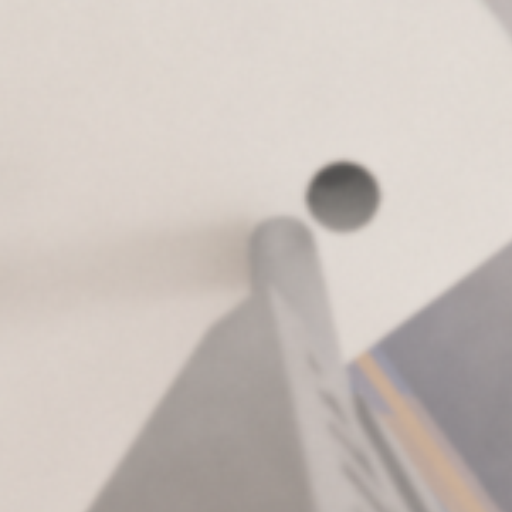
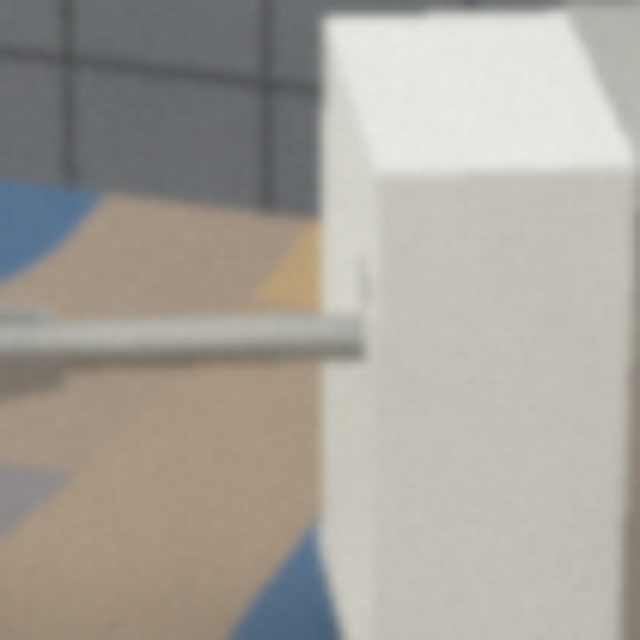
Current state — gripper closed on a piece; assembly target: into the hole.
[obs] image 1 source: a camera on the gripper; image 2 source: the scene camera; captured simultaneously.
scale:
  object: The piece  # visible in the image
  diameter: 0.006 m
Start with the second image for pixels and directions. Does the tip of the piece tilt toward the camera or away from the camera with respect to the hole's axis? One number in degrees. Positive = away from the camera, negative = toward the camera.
0
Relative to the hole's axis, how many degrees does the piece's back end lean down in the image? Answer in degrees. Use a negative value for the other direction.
0
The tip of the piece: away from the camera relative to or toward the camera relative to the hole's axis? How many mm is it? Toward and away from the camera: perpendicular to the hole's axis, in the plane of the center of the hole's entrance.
Away, 2 mm
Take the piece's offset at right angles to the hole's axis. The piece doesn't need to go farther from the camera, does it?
No, it doesn't.
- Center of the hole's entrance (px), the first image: [343, 197]
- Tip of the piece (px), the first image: [282, 249]
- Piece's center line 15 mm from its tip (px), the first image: [290, 294]
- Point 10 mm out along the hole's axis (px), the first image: [351, 224]
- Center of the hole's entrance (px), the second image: [364, 284]
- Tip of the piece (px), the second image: [363, 336]
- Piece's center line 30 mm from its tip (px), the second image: [118, 344]
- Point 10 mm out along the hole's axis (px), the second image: [282, 286]
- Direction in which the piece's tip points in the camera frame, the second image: [0.99, -0.05, 0.12]
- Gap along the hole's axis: 0 mm
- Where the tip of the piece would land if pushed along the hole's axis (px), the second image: [364, 336]
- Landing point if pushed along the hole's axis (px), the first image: [282, 248]
